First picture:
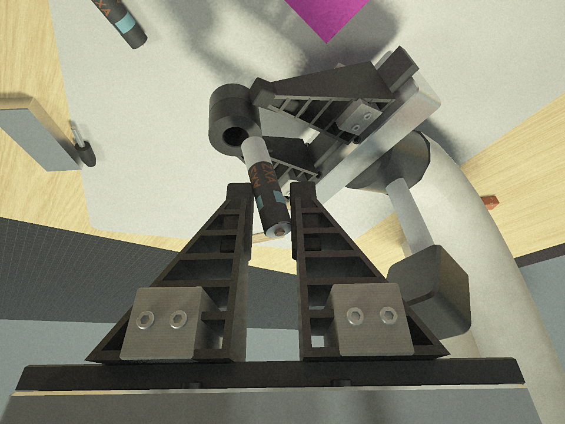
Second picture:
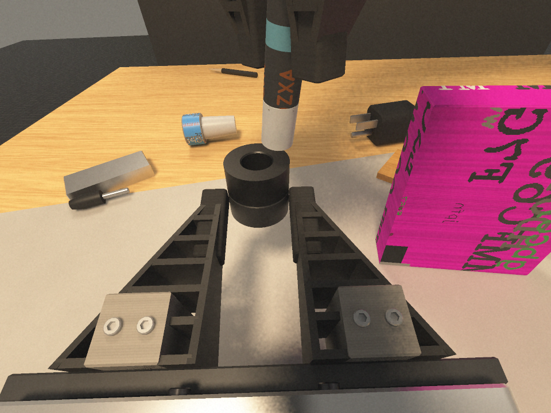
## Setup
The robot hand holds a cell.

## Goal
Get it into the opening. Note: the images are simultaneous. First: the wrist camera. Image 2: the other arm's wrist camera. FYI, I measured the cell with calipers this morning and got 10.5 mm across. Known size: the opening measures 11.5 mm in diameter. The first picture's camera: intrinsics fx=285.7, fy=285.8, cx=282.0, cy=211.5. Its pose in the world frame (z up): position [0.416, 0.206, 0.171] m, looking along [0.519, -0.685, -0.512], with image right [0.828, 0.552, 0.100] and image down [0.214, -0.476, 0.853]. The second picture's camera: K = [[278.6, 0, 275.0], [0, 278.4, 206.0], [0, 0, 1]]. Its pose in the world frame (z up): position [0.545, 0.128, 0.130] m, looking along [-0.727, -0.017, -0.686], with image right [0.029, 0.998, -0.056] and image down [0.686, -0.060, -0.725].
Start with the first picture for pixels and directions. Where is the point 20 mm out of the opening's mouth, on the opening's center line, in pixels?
[237, 170]
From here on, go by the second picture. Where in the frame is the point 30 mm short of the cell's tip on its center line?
[286, 43]
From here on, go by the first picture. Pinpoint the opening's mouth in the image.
[235, 137]
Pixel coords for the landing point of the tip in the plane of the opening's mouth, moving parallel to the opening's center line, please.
[251, 129]
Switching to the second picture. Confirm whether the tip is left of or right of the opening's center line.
Right
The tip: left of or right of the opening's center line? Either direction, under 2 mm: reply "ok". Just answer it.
Right
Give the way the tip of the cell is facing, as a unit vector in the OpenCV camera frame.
[-0.07, 0.65, 0.76]
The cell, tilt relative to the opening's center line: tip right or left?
Left
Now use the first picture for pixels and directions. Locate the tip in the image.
[253, 145]
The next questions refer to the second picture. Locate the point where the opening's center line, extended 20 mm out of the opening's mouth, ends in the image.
[253, 107]
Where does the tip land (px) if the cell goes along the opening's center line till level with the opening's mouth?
[277, 166]
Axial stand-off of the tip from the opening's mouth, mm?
10.1 mm
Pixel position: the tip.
[277, 141]
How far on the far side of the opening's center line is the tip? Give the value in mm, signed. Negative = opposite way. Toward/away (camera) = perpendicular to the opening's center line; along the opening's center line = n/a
-4.4
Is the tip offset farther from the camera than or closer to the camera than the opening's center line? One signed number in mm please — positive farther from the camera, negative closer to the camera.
-4.4
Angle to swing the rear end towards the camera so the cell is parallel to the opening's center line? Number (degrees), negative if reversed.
-6.6
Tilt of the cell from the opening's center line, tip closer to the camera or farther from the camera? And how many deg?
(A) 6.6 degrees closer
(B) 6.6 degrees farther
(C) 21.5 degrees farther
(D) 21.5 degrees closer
B
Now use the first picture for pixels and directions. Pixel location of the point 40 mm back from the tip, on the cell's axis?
[276, 221]
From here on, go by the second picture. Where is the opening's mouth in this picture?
[256, 160]
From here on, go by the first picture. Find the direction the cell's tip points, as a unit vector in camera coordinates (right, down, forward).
[-0.26, -0.81, 0.53]
